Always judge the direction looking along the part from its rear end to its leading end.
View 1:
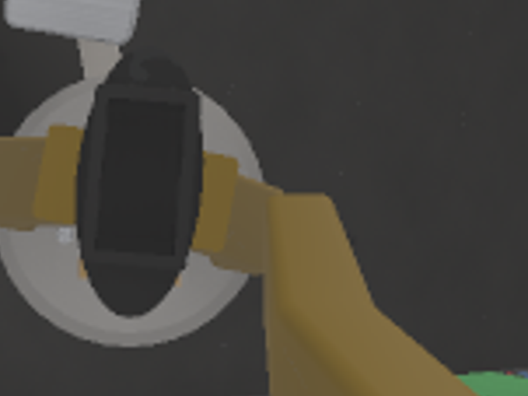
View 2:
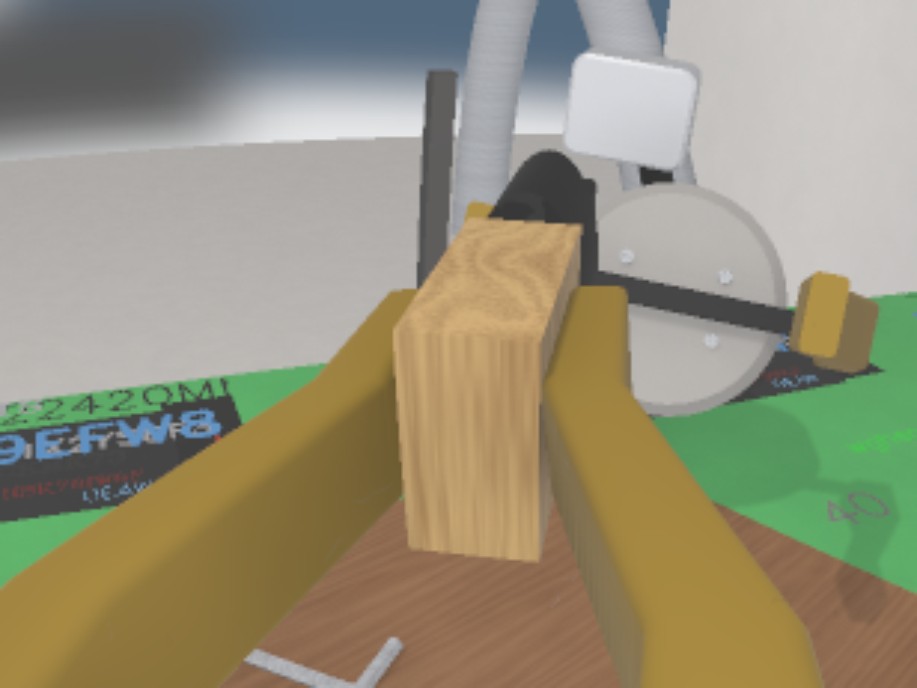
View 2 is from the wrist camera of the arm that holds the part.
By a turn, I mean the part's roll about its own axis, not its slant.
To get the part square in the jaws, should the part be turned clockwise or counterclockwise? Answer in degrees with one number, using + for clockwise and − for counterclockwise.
-5.6

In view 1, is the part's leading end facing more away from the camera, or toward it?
toward
